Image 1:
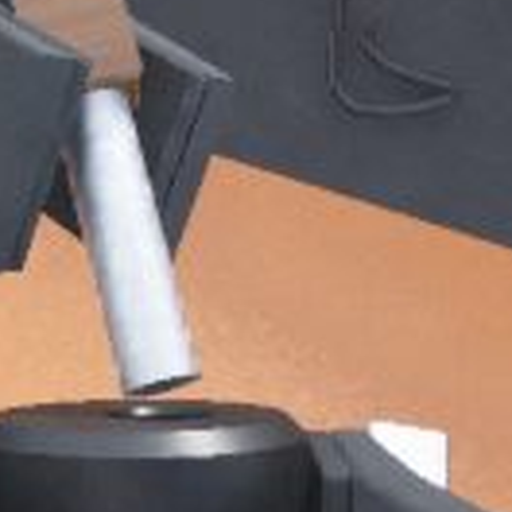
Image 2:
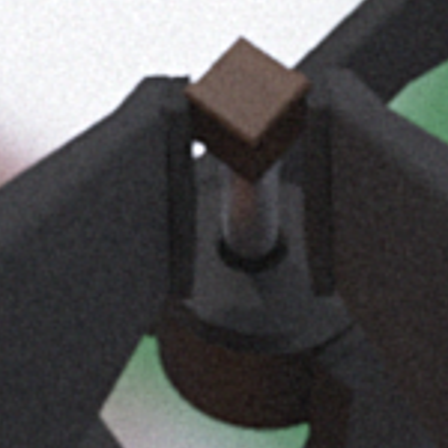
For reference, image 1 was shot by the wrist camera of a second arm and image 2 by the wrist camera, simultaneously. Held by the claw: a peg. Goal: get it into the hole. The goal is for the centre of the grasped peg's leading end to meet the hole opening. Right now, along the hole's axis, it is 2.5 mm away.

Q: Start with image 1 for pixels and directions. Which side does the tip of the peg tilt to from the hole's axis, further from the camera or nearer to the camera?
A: Nearer

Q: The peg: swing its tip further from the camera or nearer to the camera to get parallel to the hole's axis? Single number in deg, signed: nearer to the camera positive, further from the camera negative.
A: -15
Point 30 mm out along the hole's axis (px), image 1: [158, 87]
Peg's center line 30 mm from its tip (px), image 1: [85, 90]
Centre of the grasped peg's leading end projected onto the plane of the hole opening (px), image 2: [250, 243]
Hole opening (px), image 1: [161, 413]
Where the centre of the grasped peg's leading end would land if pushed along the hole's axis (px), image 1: [162, 413]
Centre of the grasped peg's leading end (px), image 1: [162, 386]
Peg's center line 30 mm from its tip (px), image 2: [247, 125]
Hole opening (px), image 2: [251, 243]
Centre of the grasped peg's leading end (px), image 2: [250, 230]
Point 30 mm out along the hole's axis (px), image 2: [250, 74]

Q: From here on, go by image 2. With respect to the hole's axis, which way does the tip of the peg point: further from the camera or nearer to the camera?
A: Further

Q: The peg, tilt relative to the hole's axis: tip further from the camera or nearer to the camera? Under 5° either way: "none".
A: Further
